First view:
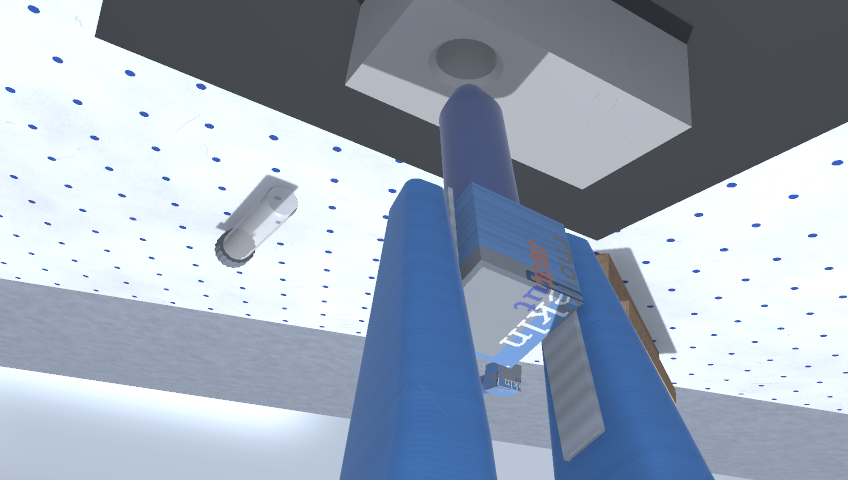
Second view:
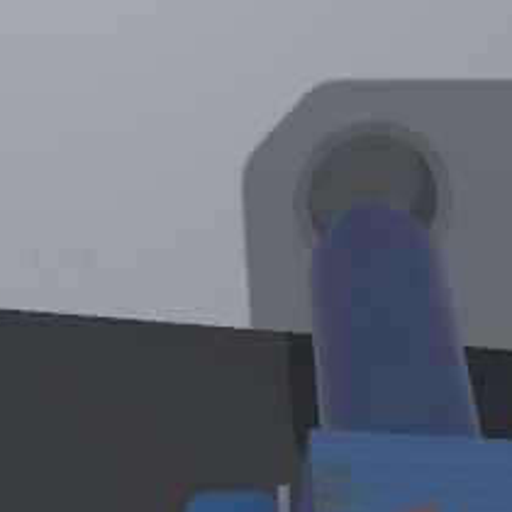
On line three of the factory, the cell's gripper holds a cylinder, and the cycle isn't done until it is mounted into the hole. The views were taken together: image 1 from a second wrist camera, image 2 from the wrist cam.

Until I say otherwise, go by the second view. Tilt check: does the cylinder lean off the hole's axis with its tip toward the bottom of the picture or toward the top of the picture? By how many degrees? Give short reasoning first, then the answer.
Tip at (370,229)
30 mm back along its center line: (402,455)
If it were straight, that would be at (397,303)
The difference has a component of 159.6 px toward the bottom of the picture
At about 14.22 px/mm, that's 159.6 / 14.22 = 11.2 mm
Its tail end leans asin(11.2 / 30) = 22° that way, so its tip points toward the top of the picture
Answer: Up, 22 deg

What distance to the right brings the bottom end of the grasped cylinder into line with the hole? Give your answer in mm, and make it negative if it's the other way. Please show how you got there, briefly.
Tip at (370,229), hole at (373,202)
Gap along the axis ≈ 8.3 mm
Pushed straight in, it lands at (364,214)
Its miss has a component of 9.1 px to the left
Scale that way ≈ 11.14 px/mm
Offset = 9.1 / 11.14 = 0.8 mm
Answer: 0.8

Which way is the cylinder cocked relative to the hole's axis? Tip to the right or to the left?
Left

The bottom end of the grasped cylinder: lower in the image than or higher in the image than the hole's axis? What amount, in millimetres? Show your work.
Tip at (370,229), hole at (373,202)
Gap along the axis ≈ 8.3 mm
Pushed straight in, it lands at (364,214)
Its miss has a component of 12.0 px toward the bottom of the picture
Scale that way ≈ 11.31 px/mm
Offset = 12.0 / 11.31 = 1.1 mm
Answer: Lower, 1.1 mm
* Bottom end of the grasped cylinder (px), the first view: (468,99)
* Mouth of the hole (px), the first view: (465,65)
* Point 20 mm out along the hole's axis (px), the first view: (455,153)
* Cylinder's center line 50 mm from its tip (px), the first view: (495,304)
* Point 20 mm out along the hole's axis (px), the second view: (390,240)
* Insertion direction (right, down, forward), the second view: [0.01, -0.37, 0.93]
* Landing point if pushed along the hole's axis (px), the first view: (472,63)
